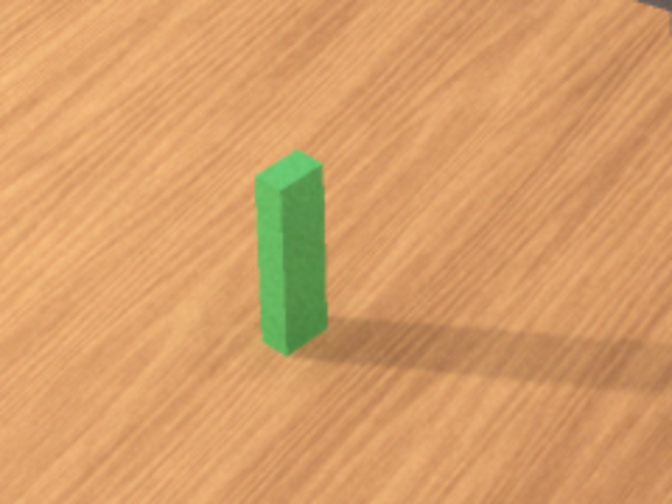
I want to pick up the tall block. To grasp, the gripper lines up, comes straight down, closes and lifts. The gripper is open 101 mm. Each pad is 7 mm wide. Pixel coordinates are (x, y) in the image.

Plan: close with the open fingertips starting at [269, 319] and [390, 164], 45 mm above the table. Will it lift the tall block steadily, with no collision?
No.
